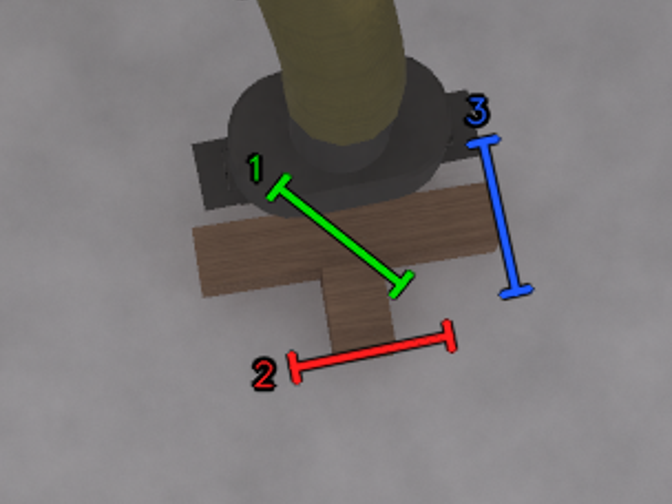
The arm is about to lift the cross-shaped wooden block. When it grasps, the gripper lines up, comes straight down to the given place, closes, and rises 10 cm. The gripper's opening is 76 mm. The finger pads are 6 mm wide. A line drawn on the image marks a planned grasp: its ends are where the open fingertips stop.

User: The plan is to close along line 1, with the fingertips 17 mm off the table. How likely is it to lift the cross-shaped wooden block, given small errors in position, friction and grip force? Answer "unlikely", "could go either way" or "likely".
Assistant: likely
